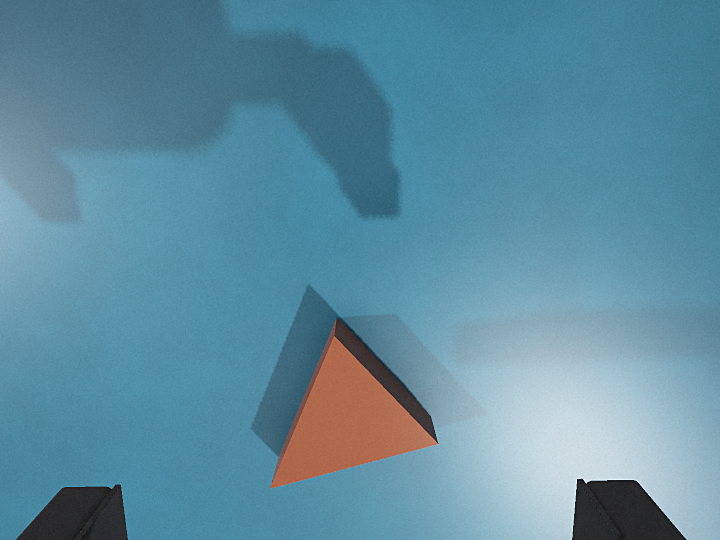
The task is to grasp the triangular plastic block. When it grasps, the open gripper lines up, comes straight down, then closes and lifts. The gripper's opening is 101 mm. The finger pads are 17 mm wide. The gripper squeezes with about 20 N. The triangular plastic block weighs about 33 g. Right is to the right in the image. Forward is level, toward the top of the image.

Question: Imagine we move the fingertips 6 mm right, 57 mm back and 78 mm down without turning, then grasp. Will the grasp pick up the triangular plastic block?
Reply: No
